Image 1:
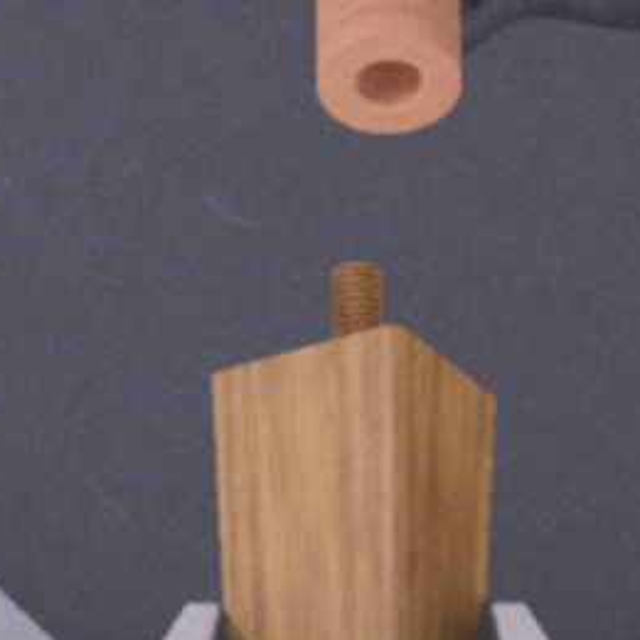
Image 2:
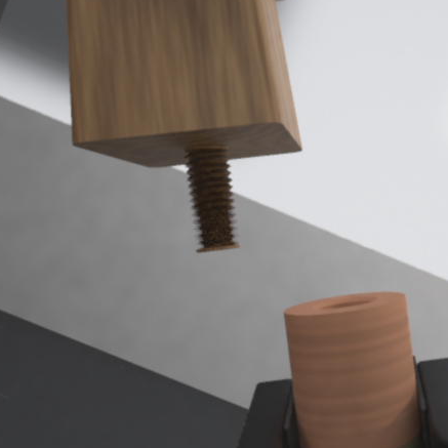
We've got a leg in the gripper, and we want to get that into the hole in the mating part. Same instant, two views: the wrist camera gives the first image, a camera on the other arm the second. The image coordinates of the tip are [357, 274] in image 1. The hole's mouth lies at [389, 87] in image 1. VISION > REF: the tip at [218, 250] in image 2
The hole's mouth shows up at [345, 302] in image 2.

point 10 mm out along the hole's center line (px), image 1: [389, 158]
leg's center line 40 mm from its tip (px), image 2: [191, 30]
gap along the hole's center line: 9.8 mm
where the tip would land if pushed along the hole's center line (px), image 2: [225, 303]
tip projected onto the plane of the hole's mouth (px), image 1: [357, 215]
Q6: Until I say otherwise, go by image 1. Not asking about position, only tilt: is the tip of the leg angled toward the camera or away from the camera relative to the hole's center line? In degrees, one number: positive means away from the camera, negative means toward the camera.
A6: 0
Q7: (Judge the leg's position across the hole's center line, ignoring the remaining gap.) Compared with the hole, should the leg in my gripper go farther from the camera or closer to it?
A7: It should go closer to the camera.
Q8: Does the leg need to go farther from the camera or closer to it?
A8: Closer to the camera, by 28.9 mm.
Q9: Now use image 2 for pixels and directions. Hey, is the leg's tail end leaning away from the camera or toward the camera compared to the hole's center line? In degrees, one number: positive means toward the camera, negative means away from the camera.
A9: 0
